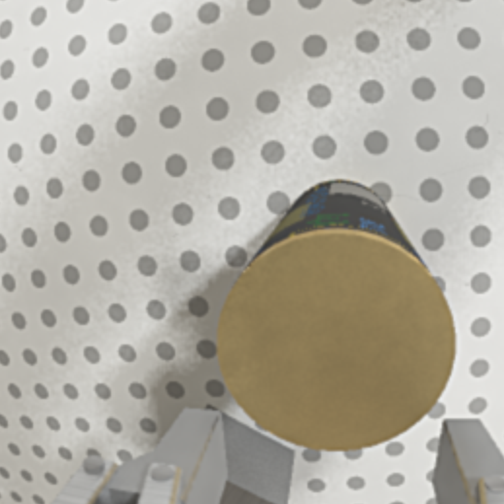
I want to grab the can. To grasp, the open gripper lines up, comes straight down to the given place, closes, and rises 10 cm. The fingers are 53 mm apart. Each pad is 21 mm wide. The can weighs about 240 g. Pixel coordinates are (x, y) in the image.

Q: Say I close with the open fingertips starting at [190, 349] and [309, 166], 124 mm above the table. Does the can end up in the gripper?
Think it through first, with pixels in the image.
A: Way in: clear.
The fingers overlap it by 10 mm from their tips.
They only catch its edge, so the first finger pushes it aside.
Answer: No.
